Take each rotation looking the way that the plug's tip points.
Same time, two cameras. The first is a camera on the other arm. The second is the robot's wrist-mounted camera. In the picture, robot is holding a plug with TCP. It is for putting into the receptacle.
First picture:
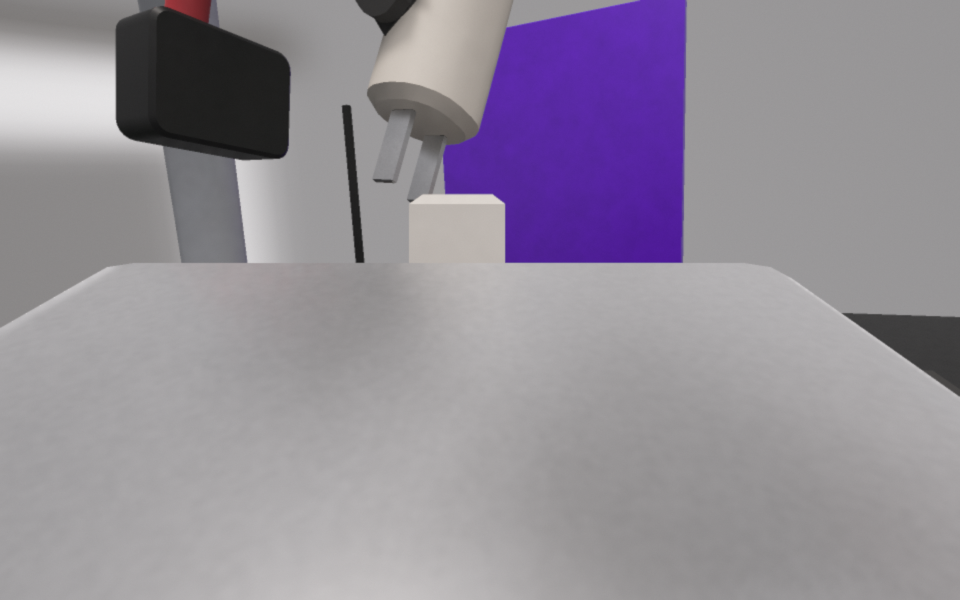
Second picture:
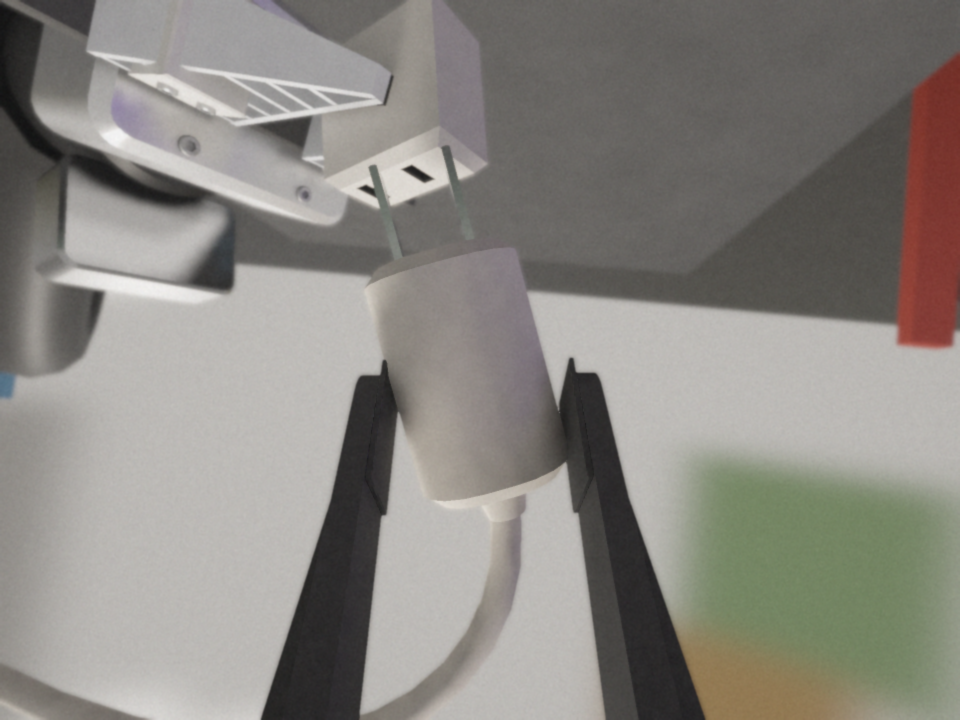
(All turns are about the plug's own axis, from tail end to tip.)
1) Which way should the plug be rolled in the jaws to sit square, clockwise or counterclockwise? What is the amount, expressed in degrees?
2° counterclockwise
